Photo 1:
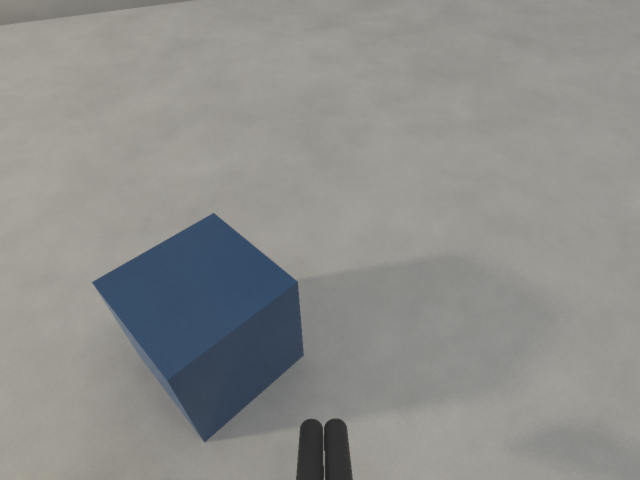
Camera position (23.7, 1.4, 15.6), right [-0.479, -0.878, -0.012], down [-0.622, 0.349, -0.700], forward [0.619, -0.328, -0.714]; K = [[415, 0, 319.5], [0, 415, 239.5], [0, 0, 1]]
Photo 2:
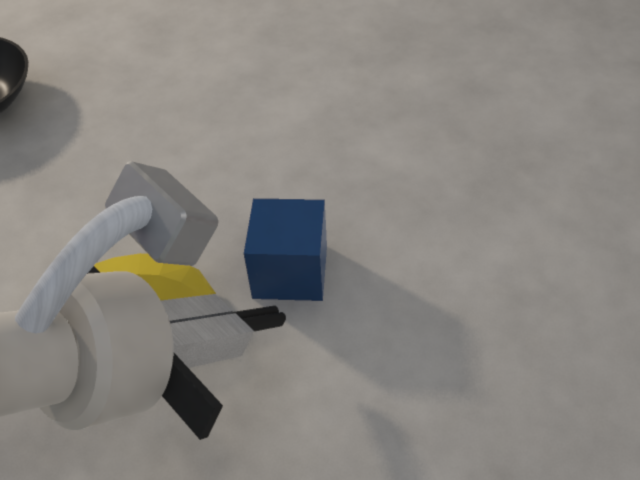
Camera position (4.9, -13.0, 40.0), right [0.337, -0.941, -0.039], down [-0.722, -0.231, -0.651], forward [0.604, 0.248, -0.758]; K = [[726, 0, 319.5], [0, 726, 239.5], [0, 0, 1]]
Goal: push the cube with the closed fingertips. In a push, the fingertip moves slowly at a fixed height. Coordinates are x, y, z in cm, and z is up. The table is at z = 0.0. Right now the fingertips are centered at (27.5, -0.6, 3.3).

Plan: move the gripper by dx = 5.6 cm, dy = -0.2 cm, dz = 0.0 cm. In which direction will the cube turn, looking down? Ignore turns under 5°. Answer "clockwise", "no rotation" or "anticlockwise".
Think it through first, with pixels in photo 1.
The push goes from (323, 433) to (254, 292).
In photo 1, it goes mostly up.
The center of mass is at (209, 322). Projected to the push's height, it's at (204, 308).
The push's line passes right of the center of mass.
Pushing up, right of the center of mass, turns it counterclockwise.
Answer: anticlockwise
